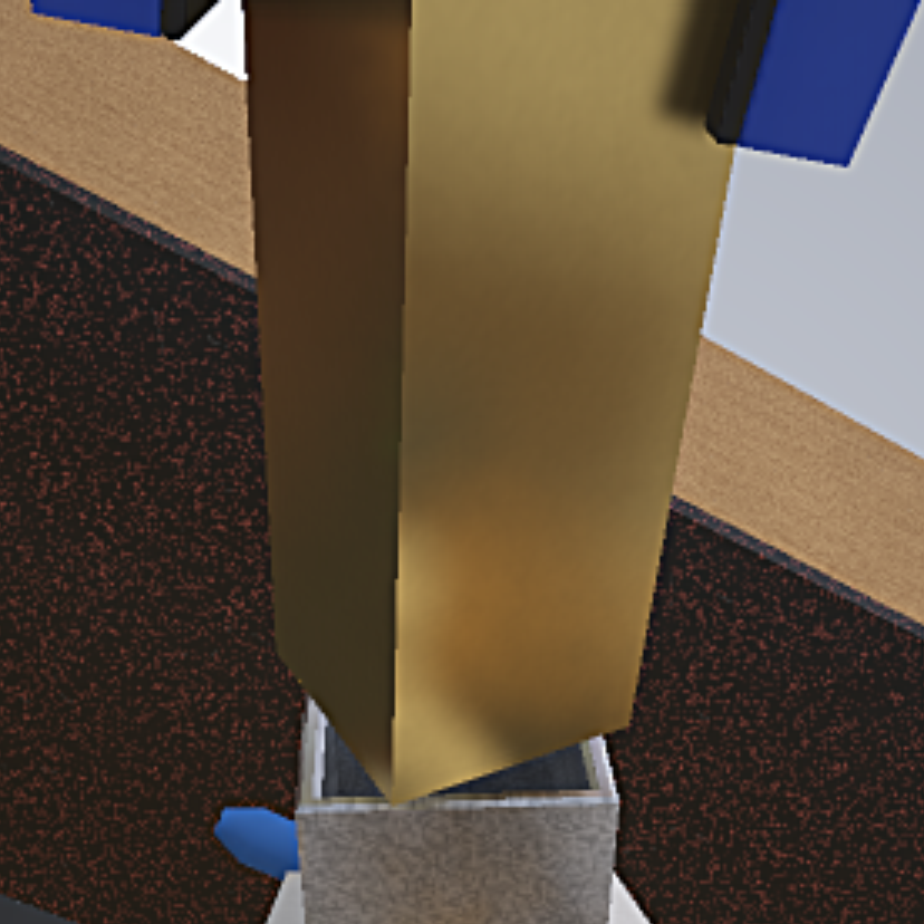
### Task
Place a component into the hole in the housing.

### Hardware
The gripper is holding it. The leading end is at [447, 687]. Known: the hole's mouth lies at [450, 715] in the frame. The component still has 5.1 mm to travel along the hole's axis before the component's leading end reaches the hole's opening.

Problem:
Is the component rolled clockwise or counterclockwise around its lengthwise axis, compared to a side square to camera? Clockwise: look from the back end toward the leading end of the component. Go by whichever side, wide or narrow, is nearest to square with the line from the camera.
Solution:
counterclockwise

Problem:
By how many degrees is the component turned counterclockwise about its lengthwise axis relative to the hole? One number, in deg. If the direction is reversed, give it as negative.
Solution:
27

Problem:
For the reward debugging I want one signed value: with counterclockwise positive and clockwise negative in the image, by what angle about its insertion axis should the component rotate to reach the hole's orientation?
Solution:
-27°

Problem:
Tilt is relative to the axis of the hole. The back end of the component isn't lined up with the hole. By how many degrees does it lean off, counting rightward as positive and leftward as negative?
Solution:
+3°

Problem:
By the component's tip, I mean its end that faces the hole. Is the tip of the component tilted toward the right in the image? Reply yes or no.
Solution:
no

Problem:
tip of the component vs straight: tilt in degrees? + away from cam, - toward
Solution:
+6°

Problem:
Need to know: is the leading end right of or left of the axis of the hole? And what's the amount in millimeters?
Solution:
0 mm

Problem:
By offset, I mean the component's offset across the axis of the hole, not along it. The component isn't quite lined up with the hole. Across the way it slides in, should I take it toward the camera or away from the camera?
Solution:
away

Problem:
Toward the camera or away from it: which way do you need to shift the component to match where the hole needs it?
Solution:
Away

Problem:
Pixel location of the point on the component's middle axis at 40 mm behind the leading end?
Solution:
[483, 90]

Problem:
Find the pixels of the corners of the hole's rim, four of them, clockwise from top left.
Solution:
[329, 656], [561, 649], [591, 785], [320, 793]

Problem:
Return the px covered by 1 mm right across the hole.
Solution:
12.6

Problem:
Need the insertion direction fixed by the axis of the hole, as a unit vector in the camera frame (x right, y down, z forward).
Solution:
[0.01, 0.80, 0.60]

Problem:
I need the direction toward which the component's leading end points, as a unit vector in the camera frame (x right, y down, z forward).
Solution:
[-0.04, 0.73, 0.68]

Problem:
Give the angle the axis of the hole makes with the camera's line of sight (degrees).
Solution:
57°

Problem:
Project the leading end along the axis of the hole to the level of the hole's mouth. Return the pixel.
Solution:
[448, 745]

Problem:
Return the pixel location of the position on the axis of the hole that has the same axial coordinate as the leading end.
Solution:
[450, 659]

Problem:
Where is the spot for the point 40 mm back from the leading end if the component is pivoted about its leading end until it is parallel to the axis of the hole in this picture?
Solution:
[443, 73]
